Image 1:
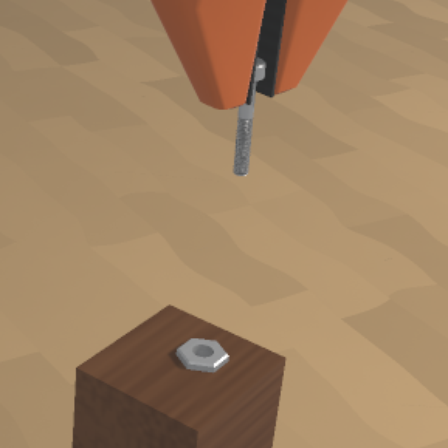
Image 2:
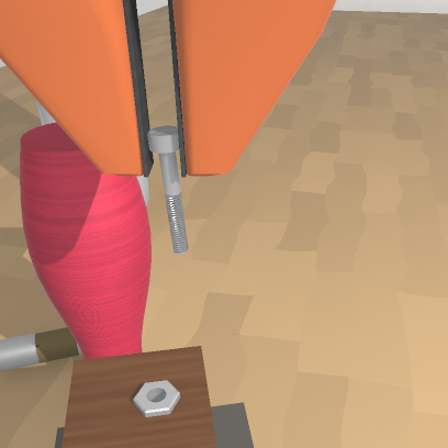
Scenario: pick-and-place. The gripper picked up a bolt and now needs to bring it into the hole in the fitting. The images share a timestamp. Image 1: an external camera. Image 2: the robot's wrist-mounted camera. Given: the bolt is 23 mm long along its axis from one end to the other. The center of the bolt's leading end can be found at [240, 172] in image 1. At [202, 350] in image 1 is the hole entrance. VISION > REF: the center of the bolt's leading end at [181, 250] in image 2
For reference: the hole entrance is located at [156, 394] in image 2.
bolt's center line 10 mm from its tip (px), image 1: [244, 126]
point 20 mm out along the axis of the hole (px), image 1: [212, 266]
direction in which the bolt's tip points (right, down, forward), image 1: [-0.01, 0.88, 0.48]
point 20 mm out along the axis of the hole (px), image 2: [146, 327]
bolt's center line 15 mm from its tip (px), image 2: [170, 177]
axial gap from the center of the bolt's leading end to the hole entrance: 37 mm
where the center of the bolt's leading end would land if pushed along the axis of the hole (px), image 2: [192, 387]
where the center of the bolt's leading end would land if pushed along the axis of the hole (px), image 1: [221, 332]
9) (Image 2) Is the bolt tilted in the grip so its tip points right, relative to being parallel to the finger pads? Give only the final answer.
yes
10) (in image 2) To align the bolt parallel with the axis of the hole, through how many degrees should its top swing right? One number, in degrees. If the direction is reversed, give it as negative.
2.7
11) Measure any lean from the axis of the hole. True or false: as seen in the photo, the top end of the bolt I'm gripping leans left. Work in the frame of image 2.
True
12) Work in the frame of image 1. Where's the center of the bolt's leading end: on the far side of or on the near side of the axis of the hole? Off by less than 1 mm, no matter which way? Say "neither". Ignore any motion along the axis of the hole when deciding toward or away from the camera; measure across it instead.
far side
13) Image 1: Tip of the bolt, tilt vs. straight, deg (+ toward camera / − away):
-2.1°
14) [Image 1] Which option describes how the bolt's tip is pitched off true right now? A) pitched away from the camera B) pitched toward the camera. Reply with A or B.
A
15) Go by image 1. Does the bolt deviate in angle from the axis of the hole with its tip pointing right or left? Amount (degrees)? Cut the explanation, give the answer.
1.7 degrees right
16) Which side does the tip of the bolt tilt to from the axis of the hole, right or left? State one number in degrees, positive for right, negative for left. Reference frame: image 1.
1.7
